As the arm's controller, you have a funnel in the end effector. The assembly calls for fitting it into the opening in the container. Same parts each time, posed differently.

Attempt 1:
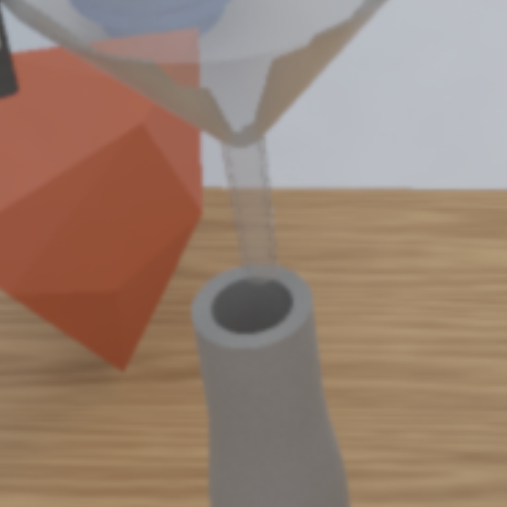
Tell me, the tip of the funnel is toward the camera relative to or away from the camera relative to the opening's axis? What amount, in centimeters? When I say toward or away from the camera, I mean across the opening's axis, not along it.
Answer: Away, 0.1 cm
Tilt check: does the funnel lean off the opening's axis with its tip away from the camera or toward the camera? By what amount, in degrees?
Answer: 0°
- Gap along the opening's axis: 0.5 cm

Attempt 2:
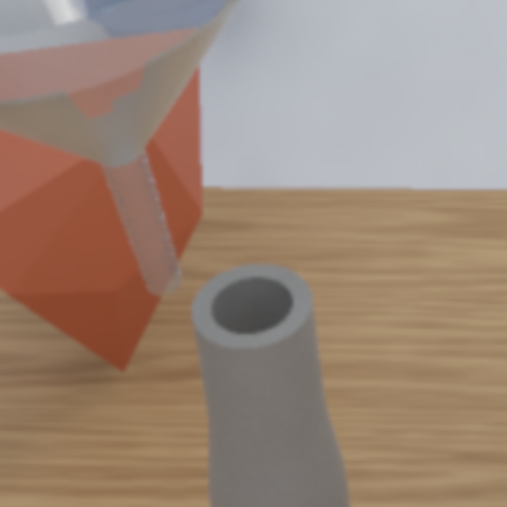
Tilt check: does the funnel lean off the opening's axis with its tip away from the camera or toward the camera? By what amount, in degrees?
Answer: Away, 2°
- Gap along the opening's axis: 0.7 cm

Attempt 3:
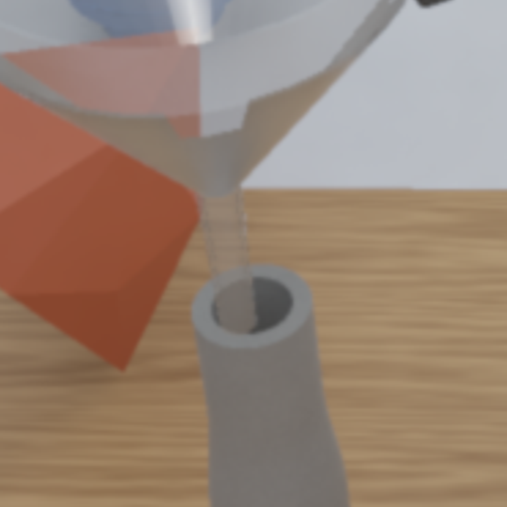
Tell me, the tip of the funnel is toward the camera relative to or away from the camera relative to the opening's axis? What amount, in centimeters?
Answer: Toward, 1.0 cm
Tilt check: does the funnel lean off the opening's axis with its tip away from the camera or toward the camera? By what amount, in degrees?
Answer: 0°
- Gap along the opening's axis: 0.7 cm

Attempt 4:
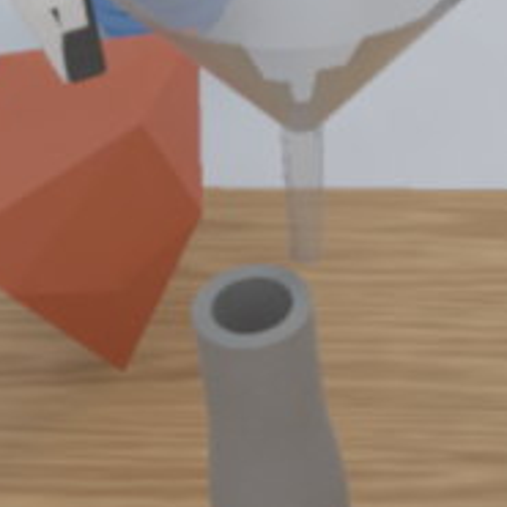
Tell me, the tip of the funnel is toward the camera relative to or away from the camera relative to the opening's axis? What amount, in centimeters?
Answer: Away, 0.7 cm
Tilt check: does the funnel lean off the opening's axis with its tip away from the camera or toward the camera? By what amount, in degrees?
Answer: Away, 1°
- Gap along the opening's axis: 0.2 cm

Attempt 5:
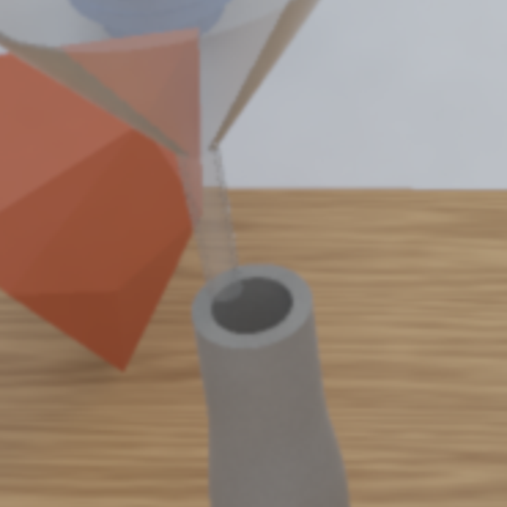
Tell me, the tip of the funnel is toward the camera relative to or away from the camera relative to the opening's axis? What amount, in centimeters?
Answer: Away, 0.3 cm
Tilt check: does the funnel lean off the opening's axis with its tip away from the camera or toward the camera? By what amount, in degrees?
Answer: Toward, 5°
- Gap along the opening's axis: 0.1 cm

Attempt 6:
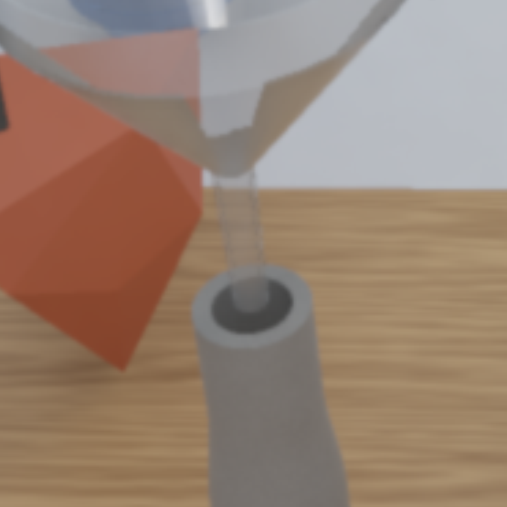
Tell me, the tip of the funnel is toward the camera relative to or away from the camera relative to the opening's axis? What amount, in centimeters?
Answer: 0.0 cm
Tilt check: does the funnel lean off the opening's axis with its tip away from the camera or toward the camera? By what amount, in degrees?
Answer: 0°
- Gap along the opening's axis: 0.1 cm

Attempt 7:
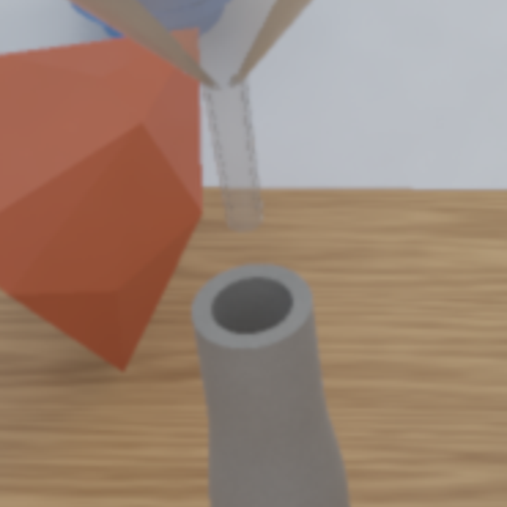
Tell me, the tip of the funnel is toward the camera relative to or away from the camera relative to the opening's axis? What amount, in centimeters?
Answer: Toward, 0.2 cm
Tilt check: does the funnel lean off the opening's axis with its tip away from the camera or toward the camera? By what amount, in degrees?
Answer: 0°
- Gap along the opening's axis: 1.9 cm

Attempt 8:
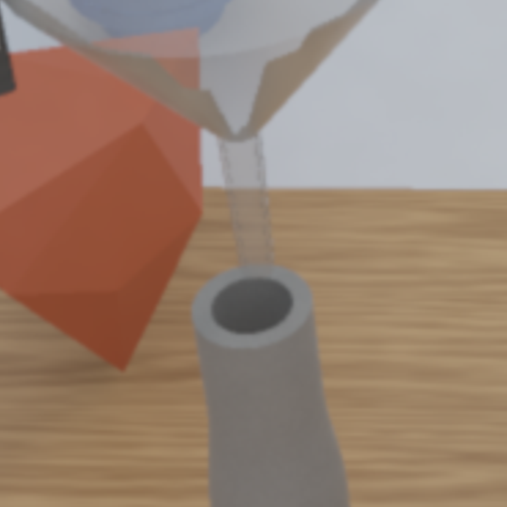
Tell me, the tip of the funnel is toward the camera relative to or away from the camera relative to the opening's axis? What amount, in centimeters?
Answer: Away, 0.2 cm
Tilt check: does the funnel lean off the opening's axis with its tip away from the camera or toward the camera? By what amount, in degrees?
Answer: 0°
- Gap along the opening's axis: 0.6 cm
